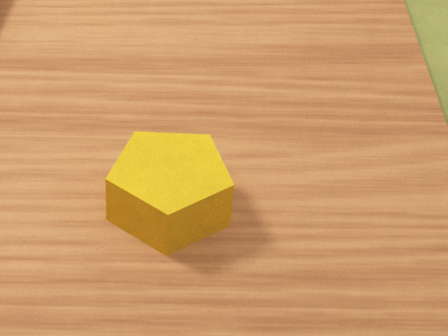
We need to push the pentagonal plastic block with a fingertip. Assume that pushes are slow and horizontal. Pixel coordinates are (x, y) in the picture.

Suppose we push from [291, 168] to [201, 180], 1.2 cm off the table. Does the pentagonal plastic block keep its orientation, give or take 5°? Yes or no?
Yes
